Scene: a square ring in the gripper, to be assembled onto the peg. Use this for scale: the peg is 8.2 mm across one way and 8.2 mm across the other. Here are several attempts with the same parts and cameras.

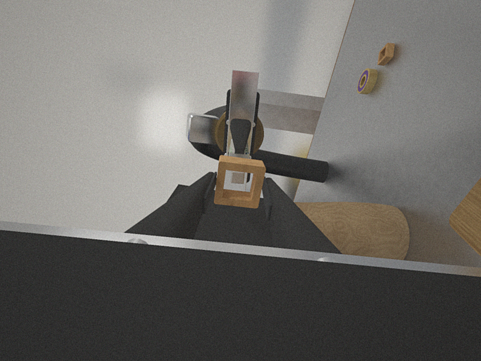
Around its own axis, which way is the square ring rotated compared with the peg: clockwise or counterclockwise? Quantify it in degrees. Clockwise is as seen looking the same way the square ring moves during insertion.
Clockwise, 3°
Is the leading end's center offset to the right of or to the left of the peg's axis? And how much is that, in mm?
Right, 0.5 mm
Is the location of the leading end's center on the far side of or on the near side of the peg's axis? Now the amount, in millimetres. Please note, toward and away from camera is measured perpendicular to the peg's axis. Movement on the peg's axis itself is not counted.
Near side, 3.7 mm
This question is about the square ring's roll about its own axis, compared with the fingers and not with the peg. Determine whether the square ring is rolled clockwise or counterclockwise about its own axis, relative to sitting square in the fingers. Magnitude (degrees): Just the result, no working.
Clockwise, 3°
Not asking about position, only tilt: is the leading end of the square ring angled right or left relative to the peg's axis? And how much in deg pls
Left, 3°
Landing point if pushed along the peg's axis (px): [238, 172]

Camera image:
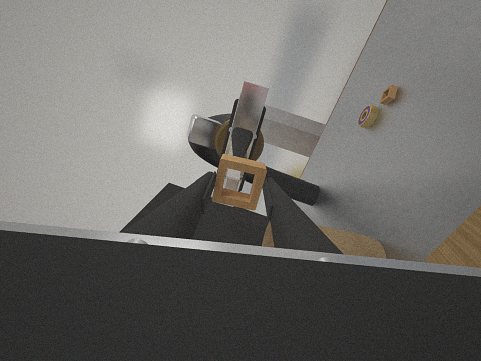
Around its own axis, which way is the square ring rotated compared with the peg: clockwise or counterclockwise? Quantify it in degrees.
Counterclockwise, 2°
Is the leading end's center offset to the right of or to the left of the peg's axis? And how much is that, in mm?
Right, 3.9 mm
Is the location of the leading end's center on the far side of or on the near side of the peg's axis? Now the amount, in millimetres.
Near side, 7.7 mm
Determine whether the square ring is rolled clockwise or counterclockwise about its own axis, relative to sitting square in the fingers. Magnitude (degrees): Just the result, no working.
Clockwise, 8°
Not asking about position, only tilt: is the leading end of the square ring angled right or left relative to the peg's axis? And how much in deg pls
0°
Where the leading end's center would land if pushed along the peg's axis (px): [239, 173]

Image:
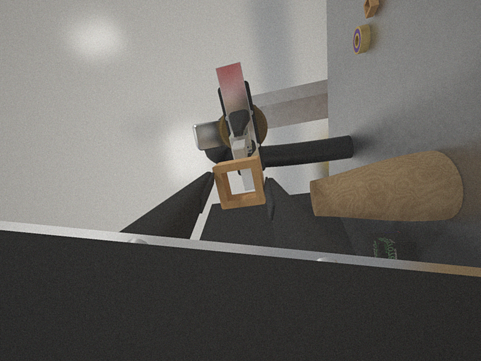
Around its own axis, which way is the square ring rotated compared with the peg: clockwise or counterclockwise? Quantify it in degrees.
Clockwise, 1°
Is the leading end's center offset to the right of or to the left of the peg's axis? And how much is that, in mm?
Right, 3.1 mm
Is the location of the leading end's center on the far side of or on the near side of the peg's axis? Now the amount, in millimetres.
Far side, 9.7 mm
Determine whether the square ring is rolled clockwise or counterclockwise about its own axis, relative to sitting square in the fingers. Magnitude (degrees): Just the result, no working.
Counterclockwise, 18°
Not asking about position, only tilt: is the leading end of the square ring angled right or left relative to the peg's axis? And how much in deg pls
Right, 8°
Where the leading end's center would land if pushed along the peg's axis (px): [242, 170]

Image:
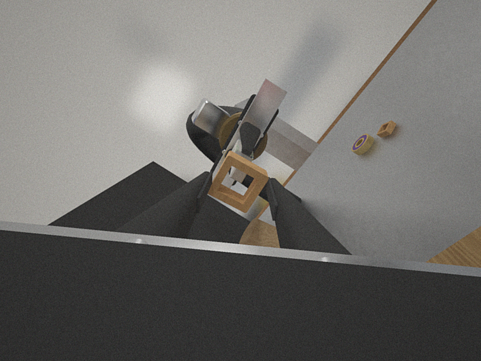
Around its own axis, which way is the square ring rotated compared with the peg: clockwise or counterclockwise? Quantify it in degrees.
0°
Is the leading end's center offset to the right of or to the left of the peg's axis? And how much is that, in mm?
Right, 0.1 mm
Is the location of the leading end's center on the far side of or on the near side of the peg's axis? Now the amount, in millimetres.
Near side, 1.6 mm
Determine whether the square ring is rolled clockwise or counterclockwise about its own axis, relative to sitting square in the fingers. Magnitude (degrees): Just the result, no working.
Clockwise, 24°
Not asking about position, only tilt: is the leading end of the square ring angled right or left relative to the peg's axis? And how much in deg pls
0°
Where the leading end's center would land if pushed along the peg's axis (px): [238, 172]

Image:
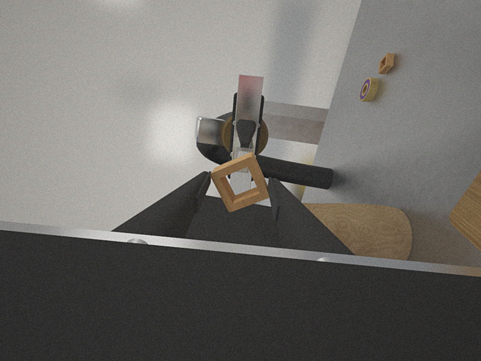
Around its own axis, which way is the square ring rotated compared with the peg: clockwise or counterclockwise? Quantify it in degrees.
Counterclockwise, 30°
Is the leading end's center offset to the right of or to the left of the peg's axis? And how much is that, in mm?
0.0 mm
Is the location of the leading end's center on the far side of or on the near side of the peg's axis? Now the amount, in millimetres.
0.0 mm
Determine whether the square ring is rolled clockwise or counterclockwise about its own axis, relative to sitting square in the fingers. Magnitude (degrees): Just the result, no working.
Counterclockwise, 30°
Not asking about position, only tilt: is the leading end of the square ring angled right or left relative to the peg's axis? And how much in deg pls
Right, 4°
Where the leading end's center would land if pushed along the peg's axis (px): [242, 166]
